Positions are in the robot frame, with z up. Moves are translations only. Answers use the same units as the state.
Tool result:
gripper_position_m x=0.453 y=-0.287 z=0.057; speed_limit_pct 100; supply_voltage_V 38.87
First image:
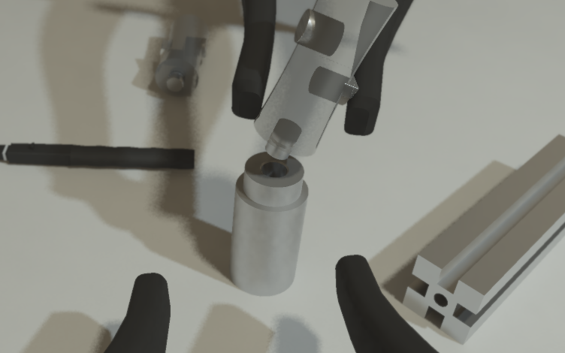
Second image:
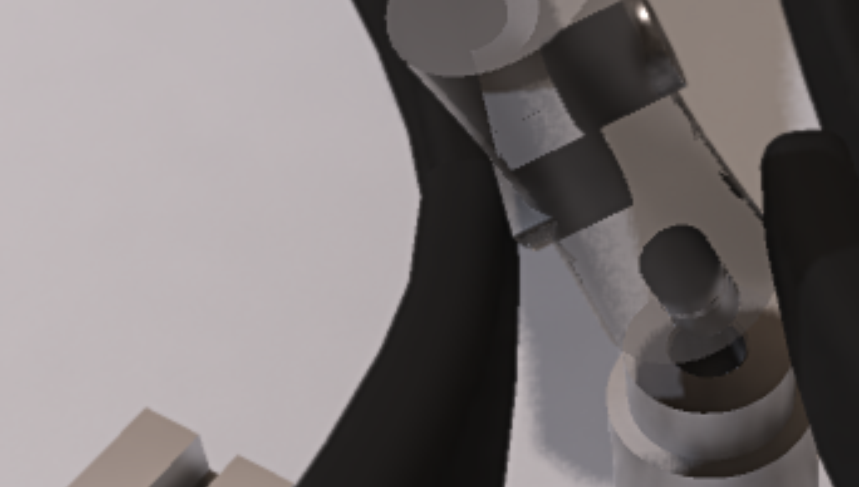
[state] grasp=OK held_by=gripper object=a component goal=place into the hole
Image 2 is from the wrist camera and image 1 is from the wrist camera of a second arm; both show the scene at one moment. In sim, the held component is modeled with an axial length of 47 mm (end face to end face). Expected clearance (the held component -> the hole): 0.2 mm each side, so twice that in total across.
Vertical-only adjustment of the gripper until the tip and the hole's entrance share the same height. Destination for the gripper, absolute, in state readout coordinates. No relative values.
x=0.453 y=-0.287 z=0.052
